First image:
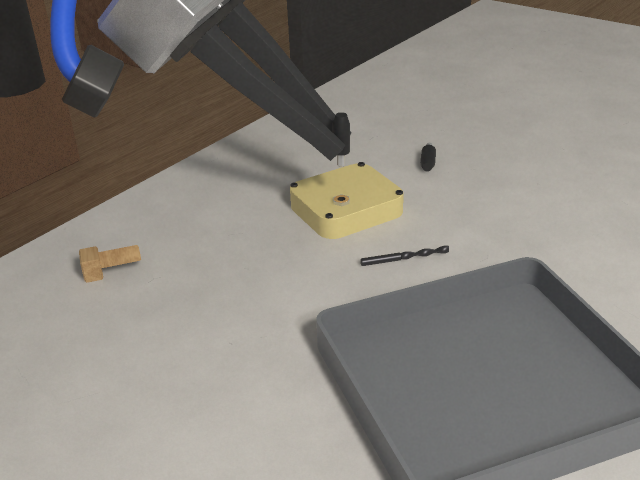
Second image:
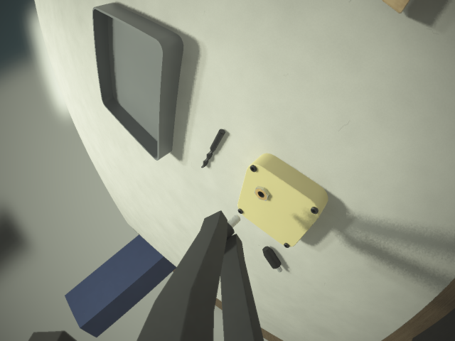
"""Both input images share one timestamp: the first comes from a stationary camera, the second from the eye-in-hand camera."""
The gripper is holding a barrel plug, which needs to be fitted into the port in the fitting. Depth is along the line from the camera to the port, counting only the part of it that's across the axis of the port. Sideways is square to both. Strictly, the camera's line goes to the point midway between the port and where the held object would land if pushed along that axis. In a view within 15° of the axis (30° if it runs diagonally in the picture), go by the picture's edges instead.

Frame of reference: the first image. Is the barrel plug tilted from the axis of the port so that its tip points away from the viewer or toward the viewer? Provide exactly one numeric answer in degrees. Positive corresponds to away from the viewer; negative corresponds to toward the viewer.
1

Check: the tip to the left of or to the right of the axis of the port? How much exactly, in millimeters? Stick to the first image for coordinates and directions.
0.5 mm right
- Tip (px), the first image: (341, 165)
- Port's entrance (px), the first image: (341, 198)
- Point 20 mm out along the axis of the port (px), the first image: (340, 174)
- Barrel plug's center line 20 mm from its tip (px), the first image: (341, 139)
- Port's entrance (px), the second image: (261, 194)
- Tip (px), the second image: (238, 217)
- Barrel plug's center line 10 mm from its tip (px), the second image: (228, 226)
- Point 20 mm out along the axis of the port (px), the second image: (245, 211)
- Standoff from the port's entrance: 27.1 mm
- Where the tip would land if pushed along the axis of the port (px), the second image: (260, 194)
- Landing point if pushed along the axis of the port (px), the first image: (342, 199)
